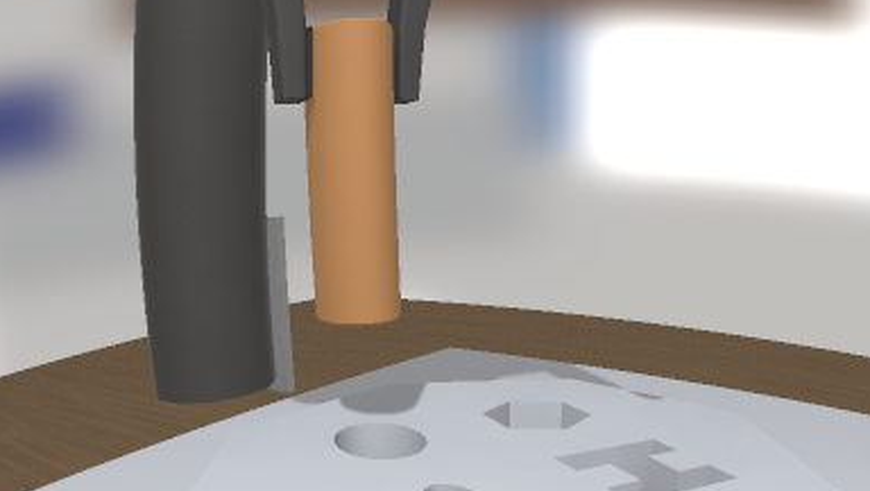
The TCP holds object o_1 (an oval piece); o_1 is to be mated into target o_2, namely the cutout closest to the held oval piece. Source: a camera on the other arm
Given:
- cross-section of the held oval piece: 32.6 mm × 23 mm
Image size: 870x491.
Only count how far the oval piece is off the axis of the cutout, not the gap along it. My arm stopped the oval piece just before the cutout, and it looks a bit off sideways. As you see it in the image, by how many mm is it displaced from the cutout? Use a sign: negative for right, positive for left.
+4.2 mm

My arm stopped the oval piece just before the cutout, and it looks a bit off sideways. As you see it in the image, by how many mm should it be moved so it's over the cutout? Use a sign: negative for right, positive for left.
-4.2 mm

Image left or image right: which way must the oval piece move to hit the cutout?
Image right

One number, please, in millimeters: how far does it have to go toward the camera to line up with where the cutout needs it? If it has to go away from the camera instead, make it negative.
+16.6 mm

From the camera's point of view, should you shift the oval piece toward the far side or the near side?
The near side
